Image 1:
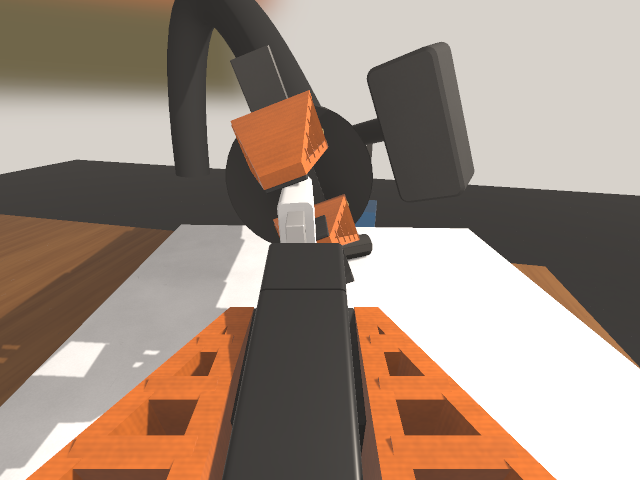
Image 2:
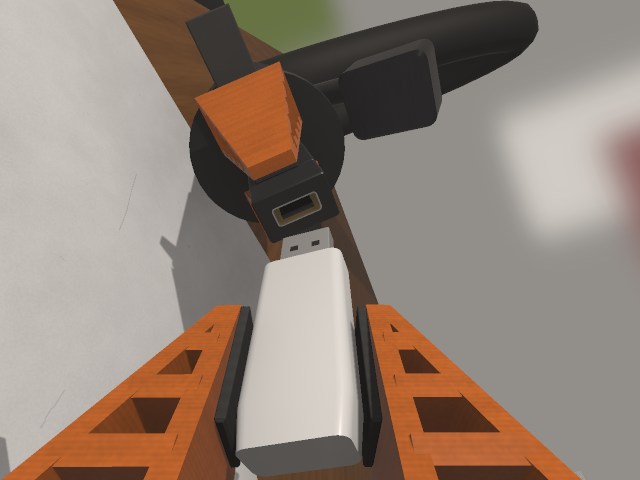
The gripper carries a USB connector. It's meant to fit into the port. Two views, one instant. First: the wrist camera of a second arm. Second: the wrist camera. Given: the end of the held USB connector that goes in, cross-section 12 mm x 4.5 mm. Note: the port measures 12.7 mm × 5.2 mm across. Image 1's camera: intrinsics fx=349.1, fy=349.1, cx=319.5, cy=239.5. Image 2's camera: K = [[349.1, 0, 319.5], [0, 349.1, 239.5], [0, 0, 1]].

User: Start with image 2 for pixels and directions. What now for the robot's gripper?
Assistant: Swing the USB connector's tail end 14° right and 3° closer to the camera, pivoting on its tip. Turn it 3° counterclockwise, as seen from its tail end. Move the USB connector 0.29 cm closer to the camera. Then push it straight in.

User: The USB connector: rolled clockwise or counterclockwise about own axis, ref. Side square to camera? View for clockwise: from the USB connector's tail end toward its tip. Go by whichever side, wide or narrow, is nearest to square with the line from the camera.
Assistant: counterclockwise

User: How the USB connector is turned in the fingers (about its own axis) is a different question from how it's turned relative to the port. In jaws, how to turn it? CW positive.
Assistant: +17°

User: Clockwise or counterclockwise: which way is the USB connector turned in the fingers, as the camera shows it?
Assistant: counterclockwise

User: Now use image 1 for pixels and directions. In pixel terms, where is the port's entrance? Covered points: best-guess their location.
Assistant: (306, 283)

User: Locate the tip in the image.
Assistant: (296, 249)

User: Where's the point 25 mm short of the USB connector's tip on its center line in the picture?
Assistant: (298, 217)

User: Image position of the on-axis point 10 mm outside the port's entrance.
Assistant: (308, 254)

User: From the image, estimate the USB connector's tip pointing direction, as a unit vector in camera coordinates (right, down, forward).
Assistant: [0.04, 0.36, -0.93]

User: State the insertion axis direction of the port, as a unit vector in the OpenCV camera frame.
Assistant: [0.00, 0.58, -0.82]

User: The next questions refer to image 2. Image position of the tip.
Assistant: (308, 239)

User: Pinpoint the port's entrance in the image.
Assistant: (297, 209)

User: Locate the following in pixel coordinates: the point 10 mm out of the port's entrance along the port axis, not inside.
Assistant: (303, 224)

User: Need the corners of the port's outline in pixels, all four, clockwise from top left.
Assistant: (272, 210), (314, 192), (321, 208), (280, 226)

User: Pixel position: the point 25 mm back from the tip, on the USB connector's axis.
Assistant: (305, 314)

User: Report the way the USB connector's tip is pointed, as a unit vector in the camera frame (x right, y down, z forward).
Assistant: [0.00, -0.58, 0.81]

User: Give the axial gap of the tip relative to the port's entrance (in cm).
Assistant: 1.26

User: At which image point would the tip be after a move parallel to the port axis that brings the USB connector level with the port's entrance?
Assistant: (299, 218)

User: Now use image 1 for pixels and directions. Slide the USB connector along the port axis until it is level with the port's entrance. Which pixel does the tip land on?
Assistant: (293, 285)
